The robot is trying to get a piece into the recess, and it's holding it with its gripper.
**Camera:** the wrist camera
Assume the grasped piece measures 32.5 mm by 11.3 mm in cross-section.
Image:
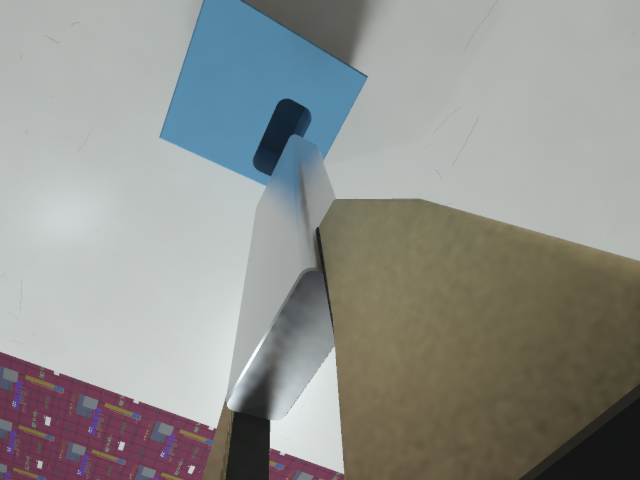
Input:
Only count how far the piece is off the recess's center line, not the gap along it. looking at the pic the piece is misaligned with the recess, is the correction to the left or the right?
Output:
to the left
